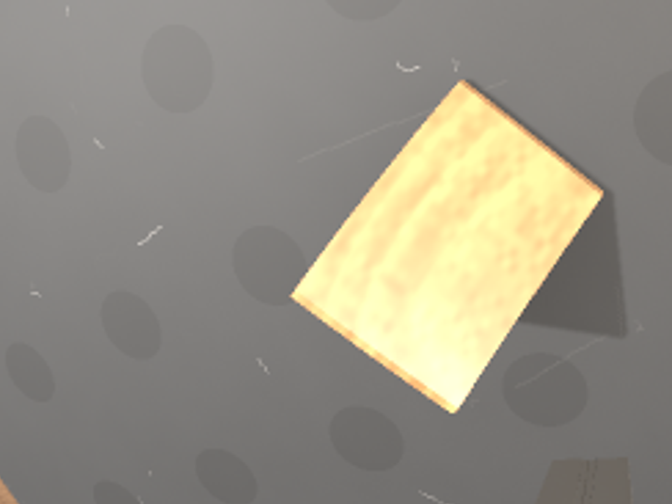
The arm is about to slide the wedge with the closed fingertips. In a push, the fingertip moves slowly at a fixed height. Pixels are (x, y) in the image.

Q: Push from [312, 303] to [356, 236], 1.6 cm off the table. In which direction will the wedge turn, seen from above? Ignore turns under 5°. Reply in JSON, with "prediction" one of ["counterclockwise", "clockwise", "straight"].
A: {"prediction": "clockwise"}
